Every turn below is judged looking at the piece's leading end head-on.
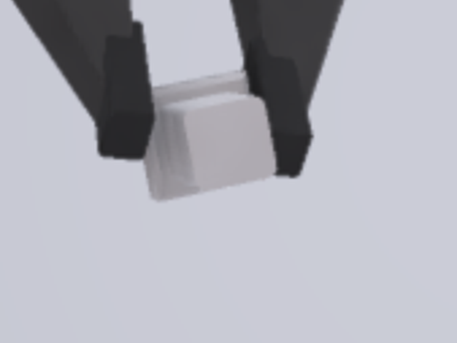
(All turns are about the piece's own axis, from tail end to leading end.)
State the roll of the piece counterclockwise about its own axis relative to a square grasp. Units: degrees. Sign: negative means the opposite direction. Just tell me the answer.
18
